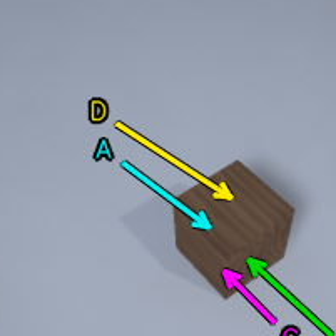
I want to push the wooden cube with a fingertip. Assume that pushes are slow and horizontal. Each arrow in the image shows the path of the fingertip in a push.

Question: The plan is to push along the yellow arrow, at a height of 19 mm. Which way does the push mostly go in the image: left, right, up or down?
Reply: right

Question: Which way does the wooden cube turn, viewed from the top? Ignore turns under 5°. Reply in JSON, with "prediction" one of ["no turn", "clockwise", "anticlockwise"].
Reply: {"prediction": "clockwise"}
